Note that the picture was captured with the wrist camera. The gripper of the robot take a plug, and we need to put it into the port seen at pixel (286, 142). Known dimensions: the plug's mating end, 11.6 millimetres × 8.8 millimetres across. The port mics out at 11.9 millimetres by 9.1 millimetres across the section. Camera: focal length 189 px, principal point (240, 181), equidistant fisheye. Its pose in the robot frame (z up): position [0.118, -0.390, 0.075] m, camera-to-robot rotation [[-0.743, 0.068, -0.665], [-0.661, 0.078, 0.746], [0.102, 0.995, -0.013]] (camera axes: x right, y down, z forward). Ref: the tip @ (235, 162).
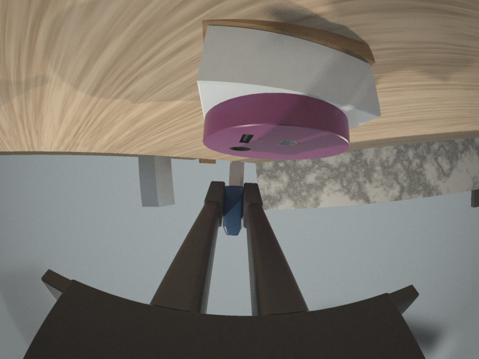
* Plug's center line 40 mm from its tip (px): (232, 225)
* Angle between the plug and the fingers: 67.0°
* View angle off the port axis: 76.1°
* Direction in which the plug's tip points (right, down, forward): [0.05, -1.00, 0.03]
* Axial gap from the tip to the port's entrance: 13 mm
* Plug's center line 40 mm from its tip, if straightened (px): (232, 225)
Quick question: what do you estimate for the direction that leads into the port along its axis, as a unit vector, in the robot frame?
[-0.12, -0.09, -0.99]
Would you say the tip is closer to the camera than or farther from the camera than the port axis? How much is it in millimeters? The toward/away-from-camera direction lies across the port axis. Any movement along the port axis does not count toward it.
Hard to tell from this view: probably between 1 mm closer and 9 mm farther. I'd look again from closer, or from another side.
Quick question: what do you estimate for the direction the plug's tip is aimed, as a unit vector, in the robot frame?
[-0.12, -0.09, -0.99]
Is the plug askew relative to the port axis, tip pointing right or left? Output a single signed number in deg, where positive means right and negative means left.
0.0
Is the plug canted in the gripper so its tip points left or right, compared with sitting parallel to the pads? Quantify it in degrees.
0.0°
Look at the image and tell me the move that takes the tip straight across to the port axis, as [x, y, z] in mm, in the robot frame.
[-16.9, -26.3, 4.4]
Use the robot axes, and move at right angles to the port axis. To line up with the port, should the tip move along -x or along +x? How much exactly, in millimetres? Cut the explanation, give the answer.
-x, 17 mm
